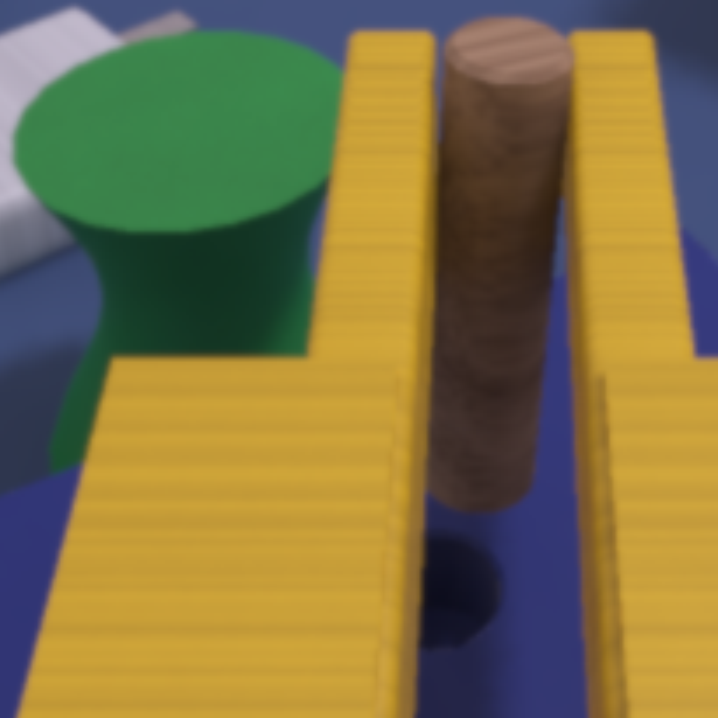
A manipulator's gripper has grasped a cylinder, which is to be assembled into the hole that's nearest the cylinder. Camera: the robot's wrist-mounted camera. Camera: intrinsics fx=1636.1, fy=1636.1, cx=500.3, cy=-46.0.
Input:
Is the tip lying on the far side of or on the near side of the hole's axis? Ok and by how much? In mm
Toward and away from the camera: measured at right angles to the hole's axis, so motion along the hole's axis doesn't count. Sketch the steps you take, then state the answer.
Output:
Tip at (477, 477), hole at (432, 587)
Gap along the axis ≈ 8.3 mm
Pushed straight in, it lands at (477, 545)
Its miss has a component of 40.9 px to the far side
Scale that way ≈ 9.51 px/mm
Offset = 40.9 / 9.51 = 4.3 mm
=> 4.3 mm to the far side
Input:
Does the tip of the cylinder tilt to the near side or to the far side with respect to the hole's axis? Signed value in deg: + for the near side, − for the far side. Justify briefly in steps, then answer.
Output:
If it were straight, the cylinder would be seen about 43° from end-on
It's seen about 47° from end-on
Its rear end leans 47 - 43 = 4° to the far side, so its tip points to the near side
=> 4
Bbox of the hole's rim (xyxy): [364, 533, 500, 646]
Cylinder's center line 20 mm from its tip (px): (491, 285)
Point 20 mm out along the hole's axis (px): (427, 414)
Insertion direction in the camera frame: [0.00, 0.87, 0.49]
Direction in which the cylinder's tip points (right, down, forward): [-0.06, 0.90, 0.43]
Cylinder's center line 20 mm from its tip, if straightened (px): (475, 295)
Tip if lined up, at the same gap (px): (430, 519)
